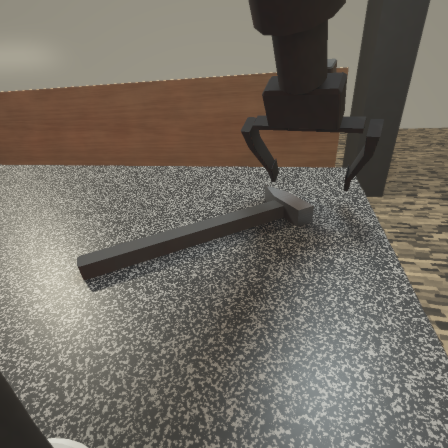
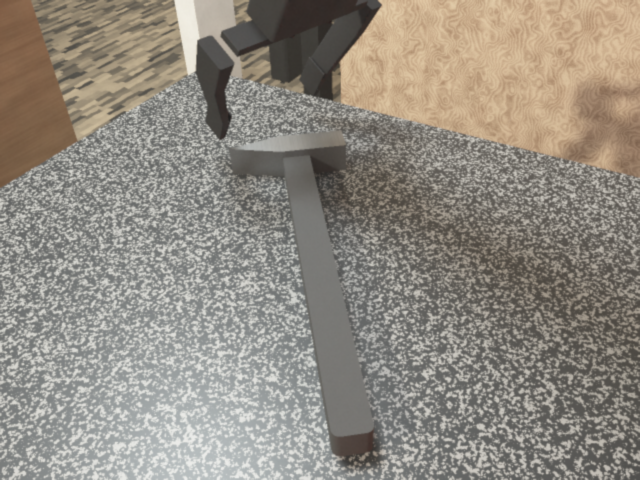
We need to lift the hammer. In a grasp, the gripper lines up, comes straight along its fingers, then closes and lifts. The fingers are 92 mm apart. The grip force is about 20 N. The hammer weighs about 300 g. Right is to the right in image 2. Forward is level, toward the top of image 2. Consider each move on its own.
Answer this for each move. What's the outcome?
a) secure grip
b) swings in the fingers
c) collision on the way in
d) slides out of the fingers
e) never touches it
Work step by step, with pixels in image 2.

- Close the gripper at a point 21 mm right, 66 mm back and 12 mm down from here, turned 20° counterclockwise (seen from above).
Open fingertips: (256, 198) and (315, 134)
Their height above the table: 14 mm
Way in: clear.
The fingers overlap it by 15 mm from their tips.
Width at the pads: 65 mm
Once gripped, the pads press on it about 25° from head-on.
Weight: about 300 g
Center of mass: (301, 169)
That's more twist than the pads can resist.
Answer: b

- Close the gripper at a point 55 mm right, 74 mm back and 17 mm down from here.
Open fingertips: (286, 202) and (376, 150)
Their height above the table: 9 mm
Way in: a finger hits the hammer at (299, 204).
Answer: c

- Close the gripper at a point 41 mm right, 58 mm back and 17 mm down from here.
Open fingertips: (268, 188) and (357, 139)
Their height above the table: 9 mm
Way in: clear.
The fingers overlap it by 18 mm from their tips.
Width at the pads: 70 mm
Once gripped, the pads press on it about 10° from head-on.
Weight: about 300 g
Center of mass: (301, 169)
The pads can hold that.
Answer: a
